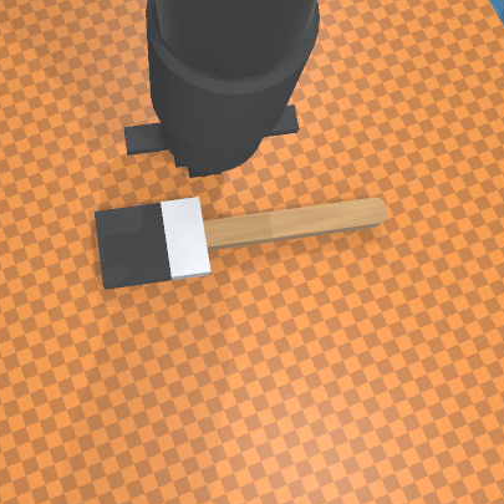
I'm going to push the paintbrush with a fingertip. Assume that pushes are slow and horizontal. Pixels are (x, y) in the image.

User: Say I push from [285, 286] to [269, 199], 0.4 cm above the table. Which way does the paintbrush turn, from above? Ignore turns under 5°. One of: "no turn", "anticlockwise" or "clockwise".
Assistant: anticlockwise
